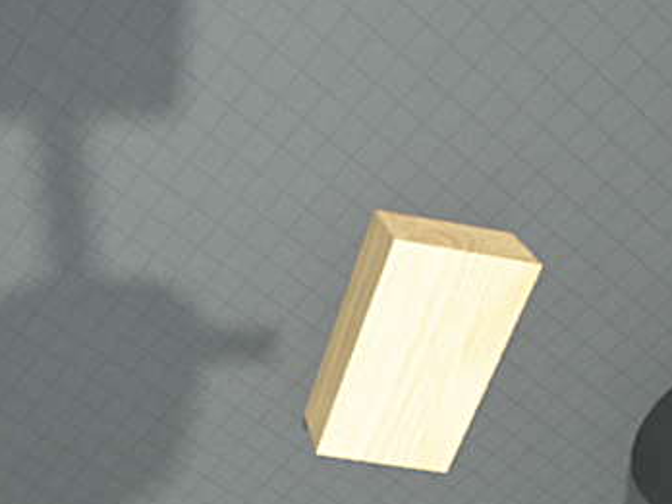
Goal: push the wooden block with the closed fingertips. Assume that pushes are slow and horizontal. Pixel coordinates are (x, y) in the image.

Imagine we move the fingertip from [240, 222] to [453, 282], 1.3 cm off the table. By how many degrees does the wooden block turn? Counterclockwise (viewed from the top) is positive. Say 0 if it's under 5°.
-36
